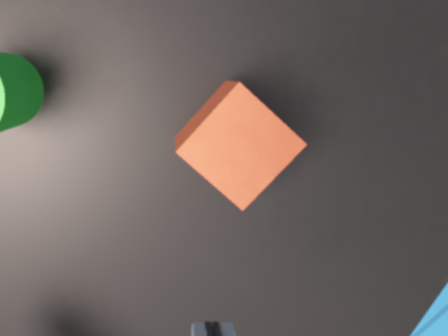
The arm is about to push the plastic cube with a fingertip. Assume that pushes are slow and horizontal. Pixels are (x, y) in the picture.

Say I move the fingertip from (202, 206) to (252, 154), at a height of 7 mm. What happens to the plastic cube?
It slides, and turns counterclockwise by about 45° (seen from above).
